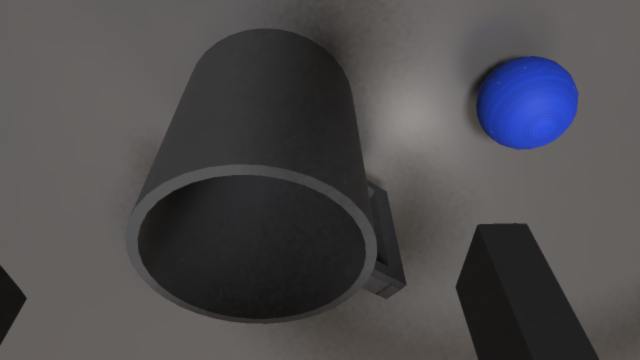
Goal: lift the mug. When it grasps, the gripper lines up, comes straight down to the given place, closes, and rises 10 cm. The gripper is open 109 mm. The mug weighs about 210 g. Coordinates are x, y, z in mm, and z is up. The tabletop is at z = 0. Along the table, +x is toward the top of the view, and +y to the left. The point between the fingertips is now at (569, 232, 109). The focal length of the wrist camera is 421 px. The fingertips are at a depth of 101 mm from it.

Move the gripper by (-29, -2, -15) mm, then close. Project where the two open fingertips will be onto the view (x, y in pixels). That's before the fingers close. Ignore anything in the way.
(83, 282) and (433, 273)

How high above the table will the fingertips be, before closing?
94 mm

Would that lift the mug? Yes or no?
No
